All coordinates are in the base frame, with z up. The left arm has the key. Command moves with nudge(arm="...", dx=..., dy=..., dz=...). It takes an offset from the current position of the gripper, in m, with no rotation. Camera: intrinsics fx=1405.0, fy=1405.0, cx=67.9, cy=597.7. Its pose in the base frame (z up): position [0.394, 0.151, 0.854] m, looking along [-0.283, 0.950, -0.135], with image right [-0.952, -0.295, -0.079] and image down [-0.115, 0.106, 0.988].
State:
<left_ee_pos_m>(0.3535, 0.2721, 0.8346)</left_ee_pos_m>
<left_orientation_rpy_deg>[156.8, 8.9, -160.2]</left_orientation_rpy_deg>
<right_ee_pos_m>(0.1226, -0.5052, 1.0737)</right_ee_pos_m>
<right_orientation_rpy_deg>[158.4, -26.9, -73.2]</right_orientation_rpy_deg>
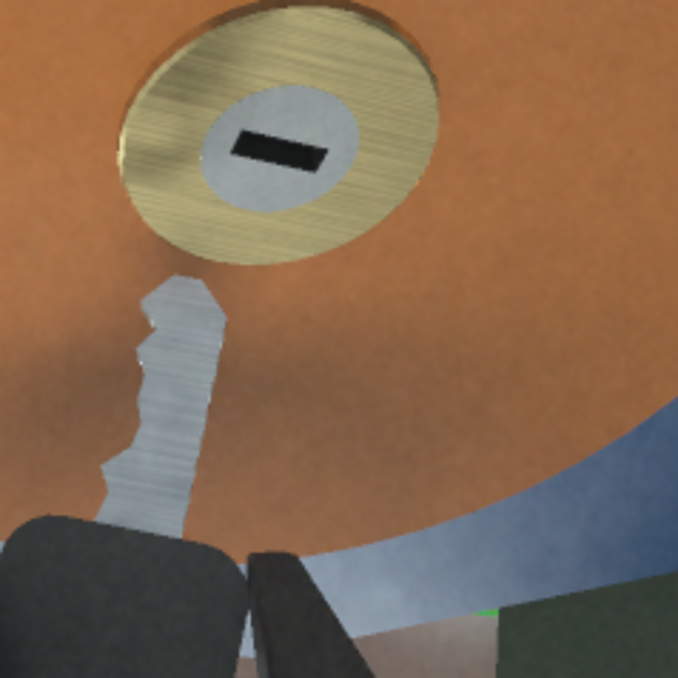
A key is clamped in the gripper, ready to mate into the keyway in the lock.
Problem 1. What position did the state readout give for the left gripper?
(0.3535, 0.2721, 0.8346)
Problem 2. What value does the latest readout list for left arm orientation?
[156.8, 8.9, -160.2]
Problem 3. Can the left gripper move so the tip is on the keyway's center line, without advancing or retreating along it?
nudge(arm="left", dx=-0.0059, dy=-0.0091, dz=-0.0042)
